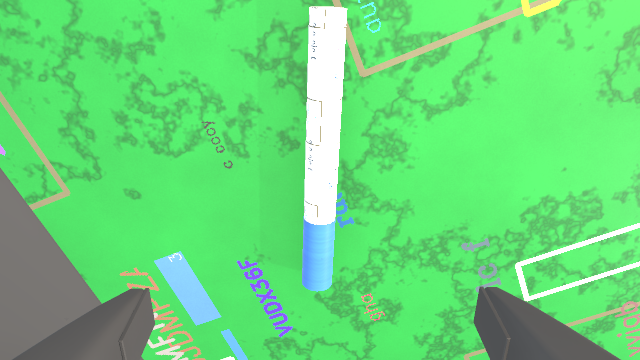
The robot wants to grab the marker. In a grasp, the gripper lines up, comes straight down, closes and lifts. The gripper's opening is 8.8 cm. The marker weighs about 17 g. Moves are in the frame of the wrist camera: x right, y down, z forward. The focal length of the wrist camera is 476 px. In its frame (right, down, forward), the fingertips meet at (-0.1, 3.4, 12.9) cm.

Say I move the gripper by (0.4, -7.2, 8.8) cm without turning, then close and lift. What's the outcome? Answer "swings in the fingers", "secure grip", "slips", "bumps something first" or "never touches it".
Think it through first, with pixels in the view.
Open fingertips: (228, 96) and (420, 96)
Their height above the table: 0.6 cm
Way in: clear.
The fingers overlap it by 1.0 cm from their tips.
Width at the pads: 1.6 cm
Once gripped, the pads press on it head-on.
Weight: about 17 g
Center of mass: (321, 162), 3.2 cm horizontally from the middle of where it's gripped
The pads can hold that.
Answer: secure grip
